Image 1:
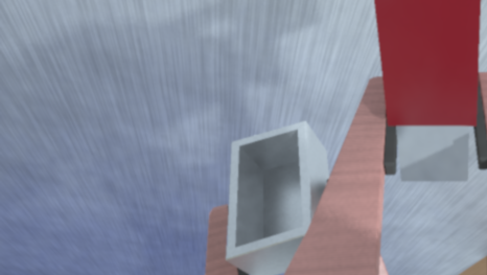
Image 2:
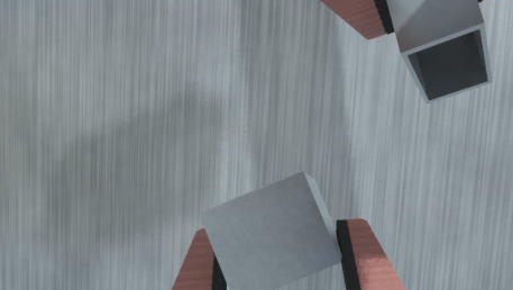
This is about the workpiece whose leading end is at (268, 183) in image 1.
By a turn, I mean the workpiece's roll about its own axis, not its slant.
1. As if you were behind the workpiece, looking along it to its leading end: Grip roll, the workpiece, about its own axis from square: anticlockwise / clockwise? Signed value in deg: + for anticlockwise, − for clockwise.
+8

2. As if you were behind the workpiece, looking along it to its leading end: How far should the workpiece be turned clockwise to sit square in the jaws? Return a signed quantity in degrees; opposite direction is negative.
+8

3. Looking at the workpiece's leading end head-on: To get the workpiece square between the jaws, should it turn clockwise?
no
